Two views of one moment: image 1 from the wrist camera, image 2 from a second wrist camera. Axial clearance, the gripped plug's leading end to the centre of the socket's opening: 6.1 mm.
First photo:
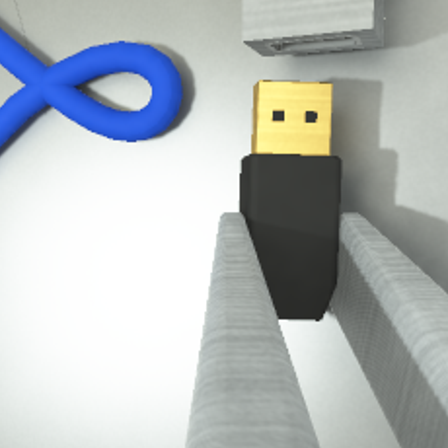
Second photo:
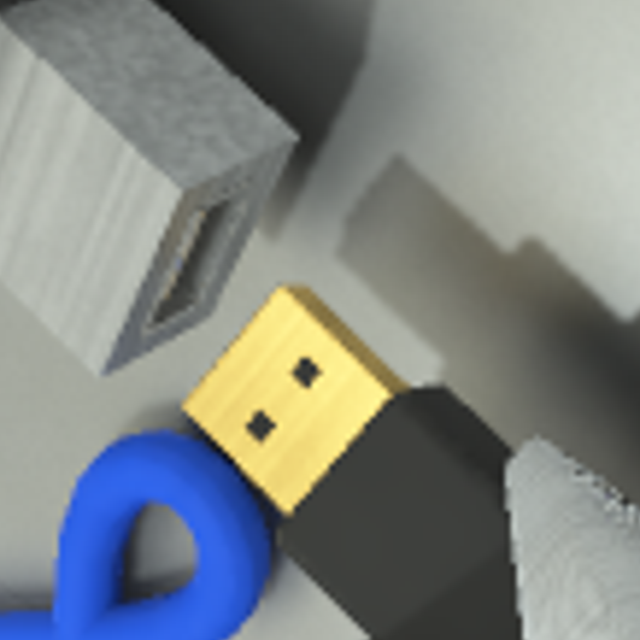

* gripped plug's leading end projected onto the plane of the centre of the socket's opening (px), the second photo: (184,288)
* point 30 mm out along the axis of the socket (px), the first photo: (310,229)
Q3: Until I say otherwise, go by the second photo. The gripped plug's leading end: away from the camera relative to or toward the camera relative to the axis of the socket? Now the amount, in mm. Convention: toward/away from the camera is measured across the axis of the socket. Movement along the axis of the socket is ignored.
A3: away, 2 mm
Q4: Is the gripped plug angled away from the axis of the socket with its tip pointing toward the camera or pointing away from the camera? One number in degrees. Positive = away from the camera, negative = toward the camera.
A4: -1
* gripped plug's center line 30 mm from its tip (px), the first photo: (285,266)
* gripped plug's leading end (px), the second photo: (241,343)
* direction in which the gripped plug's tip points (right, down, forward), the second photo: [-0.69, -0.67, 0.26]
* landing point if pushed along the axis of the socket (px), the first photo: (293,46)
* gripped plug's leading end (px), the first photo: (292,83)
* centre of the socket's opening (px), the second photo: (197,259)
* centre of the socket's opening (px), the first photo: (313,44)
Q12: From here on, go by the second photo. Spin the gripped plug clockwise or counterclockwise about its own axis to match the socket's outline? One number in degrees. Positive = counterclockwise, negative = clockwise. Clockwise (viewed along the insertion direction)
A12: 28
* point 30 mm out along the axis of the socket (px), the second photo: (495,545)
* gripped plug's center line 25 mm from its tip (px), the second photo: (485,587)
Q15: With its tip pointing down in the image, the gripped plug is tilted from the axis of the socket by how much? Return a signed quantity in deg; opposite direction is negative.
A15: -1
